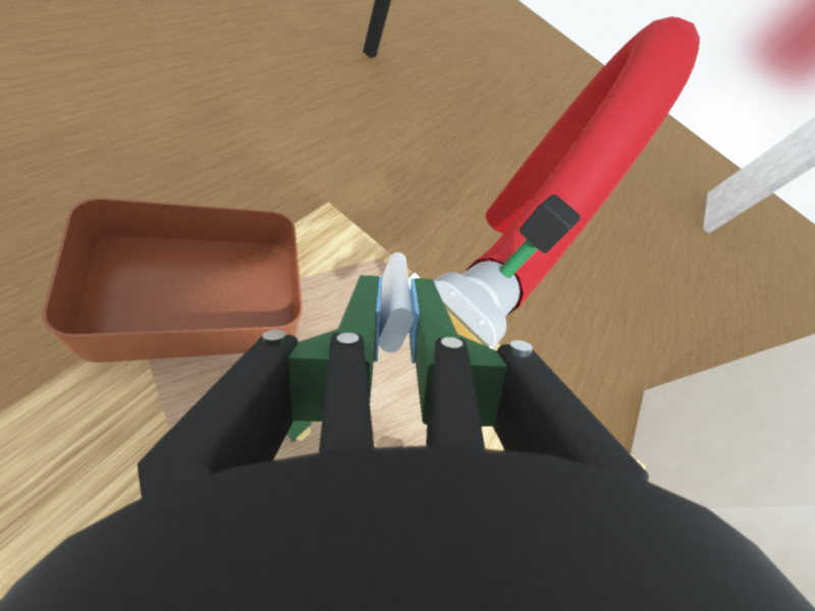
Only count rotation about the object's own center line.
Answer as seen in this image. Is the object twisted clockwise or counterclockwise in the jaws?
Clockwise

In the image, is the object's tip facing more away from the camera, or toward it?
Away

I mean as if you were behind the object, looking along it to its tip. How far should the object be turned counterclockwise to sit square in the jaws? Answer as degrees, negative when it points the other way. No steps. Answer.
19

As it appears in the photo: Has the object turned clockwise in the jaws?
Yes

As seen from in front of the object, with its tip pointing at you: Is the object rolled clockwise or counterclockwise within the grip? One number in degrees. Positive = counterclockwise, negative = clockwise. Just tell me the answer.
19
